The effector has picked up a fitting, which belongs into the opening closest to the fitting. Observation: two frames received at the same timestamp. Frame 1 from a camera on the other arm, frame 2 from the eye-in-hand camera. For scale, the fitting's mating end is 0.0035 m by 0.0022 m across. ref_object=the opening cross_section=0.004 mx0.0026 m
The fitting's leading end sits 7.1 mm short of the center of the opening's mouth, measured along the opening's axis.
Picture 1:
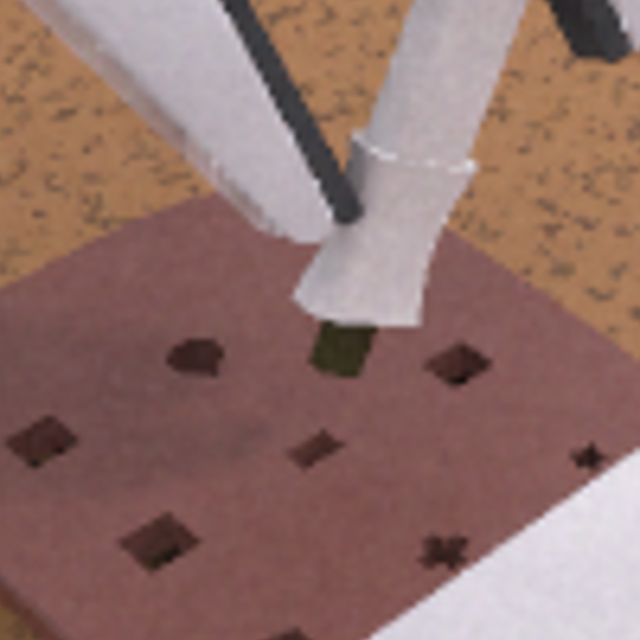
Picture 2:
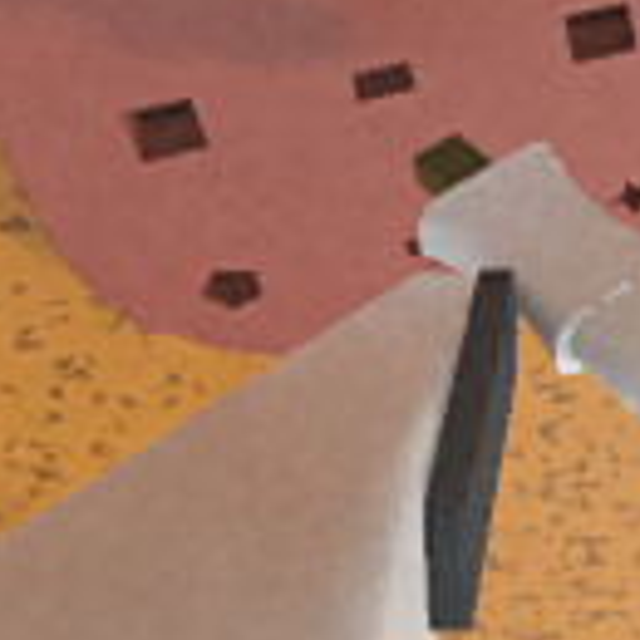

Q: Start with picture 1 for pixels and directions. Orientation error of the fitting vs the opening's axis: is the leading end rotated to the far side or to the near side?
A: Near side

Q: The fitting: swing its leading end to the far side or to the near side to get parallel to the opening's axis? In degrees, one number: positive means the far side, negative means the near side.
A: 16

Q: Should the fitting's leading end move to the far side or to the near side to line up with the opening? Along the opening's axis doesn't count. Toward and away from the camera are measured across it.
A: Near side

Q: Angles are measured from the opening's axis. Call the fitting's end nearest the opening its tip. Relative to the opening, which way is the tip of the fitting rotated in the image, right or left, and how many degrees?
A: Left, 27 degrees

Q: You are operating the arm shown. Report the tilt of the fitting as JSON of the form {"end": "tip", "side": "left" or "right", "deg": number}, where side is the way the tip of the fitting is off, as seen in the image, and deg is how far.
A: {"end": "tip", "side": "left", "deg": 27}

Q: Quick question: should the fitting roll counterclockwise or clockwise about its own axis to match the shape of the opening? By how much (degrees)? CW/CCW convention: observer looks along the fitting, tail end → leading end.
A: 8° counterclockwise

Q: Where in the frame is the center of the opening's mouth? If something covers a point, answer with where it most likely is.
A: (314, 450)

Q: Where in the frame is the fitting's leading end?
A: (333, 369)

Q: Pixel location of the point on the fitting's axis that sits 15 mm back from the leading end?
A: (398, 194)

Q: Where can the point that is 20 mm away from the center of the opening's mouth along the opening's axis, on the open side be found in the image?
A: (277, 248)

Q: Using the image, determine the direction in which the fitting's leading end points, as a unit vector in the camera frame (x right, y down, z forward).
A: [-0.39, 0.85, 0.34]

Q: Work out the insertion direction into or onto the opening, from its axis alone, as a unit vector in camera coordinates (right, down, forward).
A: [-0.01, 0.72, 0.70]

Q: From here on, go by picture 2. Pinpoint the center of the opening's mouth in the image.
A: (383, 82)

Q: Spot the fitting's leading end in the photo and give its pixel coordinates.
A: (435, 156)

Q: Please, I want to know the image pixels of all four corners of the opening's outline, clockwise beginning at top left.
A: (348, 74), (408, 61), (417, 89), (358, 102)

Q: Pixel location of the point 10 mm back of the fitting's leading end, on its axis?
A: (533, 238)

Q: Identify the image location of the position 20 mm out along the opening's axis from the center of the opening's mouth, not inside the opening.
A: (415, 308)

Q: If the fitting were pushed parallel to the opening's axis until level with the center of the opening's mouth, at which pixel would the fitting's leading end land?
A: (423, 80)

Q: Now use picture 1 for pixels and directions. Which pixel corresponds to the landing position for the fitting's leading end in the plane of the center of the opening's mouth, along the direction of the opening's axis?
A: (345, 438)
